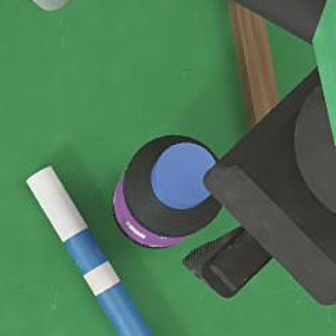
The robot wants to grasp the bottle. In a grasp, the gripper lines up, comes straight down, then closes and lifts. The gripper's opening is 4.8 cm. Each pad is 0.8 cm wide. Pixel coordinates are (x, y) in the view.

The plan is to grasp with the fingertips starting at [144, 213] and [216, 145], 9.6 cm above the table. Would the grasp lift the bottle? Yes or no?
Yes
